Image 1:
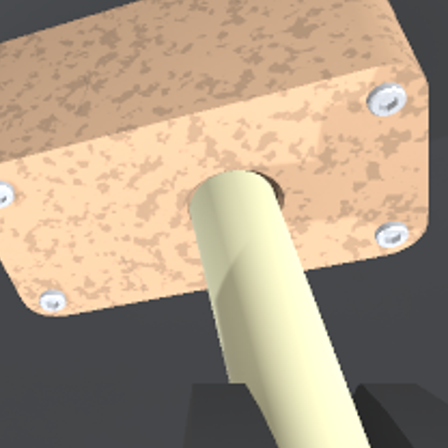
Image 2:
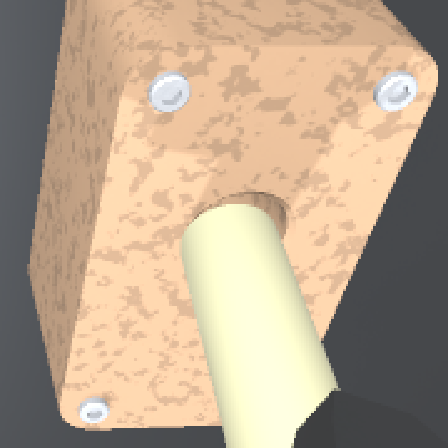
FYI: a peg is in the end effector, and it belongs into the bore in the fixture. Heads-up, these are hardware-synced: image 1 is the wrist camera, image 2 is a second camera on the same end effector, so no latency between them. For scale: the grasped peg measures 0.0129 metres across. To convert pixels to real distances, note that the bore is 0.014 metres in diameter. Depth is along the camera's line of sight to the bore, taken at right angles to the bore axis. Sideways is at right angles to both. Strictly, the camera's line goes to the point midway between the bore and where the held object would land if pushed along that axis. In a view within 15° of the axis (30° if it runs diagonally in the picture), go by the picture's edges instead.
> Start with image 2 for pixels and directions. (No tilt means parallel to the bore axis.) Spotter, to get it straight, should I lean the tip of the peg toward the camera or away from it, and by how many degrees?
Toward the camera, 7°

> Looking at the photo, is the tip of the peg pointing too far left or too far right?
It's pointing too far right.

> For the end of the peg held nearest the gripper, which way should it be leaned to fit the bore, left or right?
right

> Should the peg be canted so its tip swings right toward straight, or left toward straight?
Left

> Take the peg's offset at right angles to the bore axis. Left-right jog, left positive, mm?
-1.4 mm

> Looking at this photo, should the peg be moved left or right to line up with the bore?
It should be moved right.

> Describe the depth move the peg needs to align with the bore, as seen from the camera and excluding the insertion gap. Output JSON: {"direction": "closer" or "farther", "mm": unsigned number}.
{"direction": "farther", "mm": 0.8}

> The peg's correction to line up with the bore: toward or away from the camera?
Away
